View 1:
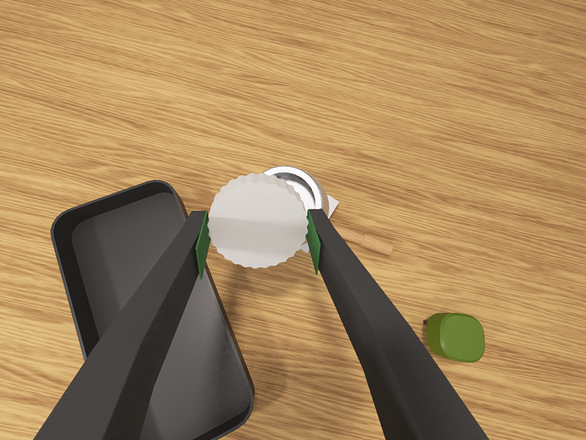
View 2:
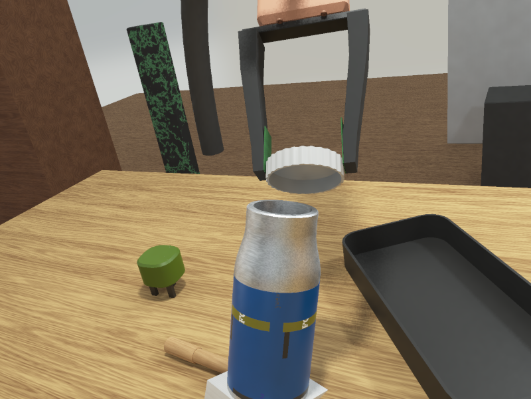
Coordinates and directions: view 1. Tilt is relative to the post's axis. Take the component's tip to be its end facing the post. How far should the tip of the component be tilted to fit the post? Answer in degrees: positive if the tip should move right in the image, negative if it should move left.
+10°
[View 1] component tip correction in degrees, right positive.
10
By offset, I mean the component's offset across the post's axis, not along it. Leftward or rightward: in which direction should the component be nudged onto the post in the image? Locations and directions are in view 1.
Rightward
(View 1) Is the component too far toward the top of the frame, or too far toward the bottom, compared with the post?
Too far toward the bottom
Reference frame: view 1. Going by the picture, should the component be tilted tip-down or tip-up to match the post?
tip-down
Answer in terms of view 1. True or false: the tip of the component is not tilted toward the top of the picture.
False
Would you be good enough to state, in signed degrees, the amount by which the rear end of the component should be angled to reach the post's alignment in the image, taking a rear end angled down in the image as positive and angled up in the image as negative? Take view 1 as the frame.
-30°
